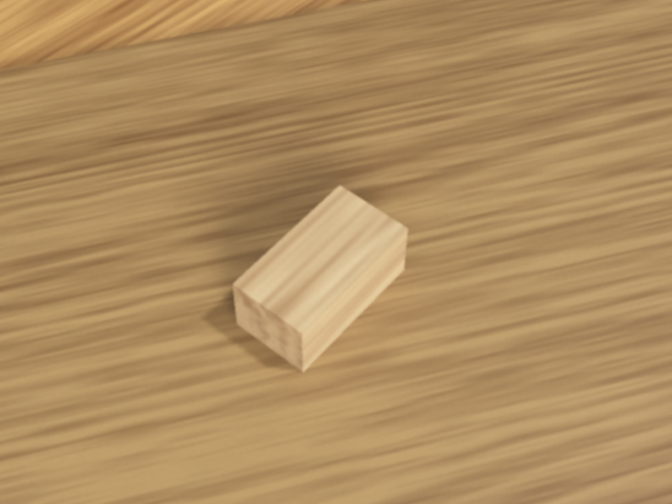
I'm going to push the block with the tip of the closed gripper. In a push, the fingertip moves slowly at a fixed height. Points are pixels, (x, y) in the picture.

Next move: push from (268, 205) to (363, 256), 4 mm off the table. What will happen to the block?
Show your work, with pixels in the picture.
In the picture, it goes mostly right.
The center of mass is at (321, 276). Projected to the push's height, it's at (321, 287).
The push's line passes above the center of mass.
Pushing right, above the center of mass, turns it clockwise.
Answer: It slides, and turns clockwise by about 45° (seen from above).
